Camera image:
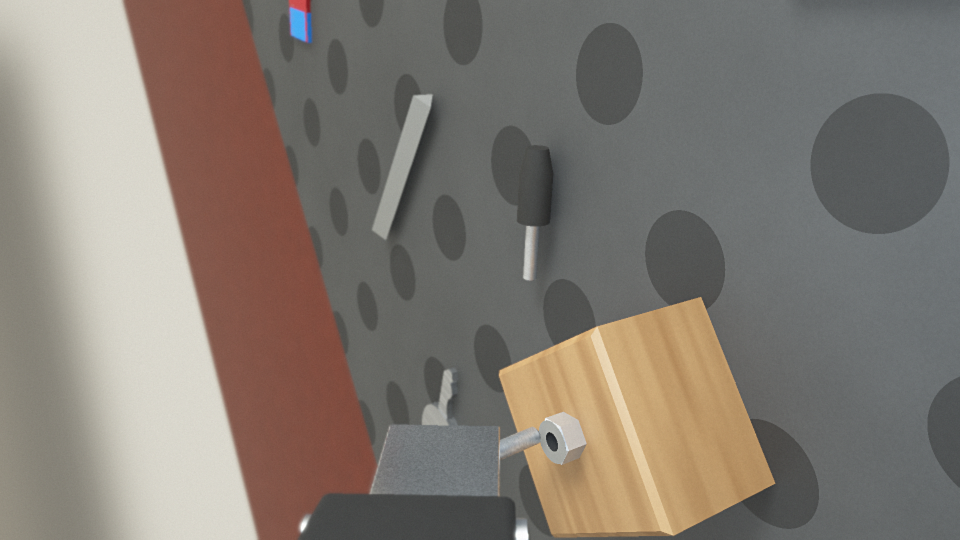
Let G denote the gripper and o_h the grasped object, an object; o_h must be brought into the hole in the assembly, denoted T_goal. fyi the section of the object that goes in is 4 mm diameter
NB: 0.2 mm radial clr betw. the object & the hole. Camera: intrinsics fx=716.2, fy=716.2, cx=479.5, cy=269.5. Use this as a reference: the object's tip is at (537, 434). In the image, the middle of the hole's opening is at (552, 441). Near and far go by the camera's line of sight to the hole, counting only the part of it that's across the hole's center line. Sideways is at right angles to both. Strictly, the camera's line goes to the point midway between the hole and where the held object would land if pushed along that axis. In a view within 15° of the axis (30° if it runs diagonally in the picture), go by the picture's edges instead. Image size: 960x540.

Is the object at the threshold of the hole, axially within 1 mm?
yes
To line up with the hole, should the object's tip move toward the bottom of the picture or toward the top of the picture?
down
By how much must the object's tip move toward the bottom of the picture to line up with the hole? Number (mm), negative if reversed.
2.6
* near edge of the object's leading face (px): (539, 433)
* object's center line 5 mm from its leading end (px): (518, 442)
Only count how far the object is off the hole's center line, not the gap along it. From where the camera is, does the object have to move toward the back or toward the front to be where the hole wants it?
front
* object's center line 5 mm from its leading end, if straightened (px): (518, 441)
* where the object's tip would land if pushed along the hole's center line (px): (537, 434)
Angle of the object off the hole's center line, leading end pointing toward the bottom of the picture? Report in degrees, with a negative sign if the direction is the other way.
-3
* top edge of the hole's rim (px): (548, 432)
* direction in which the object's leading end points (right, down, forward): [0.84, -0.23, 0.49]
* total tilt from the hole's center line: 3 degrees
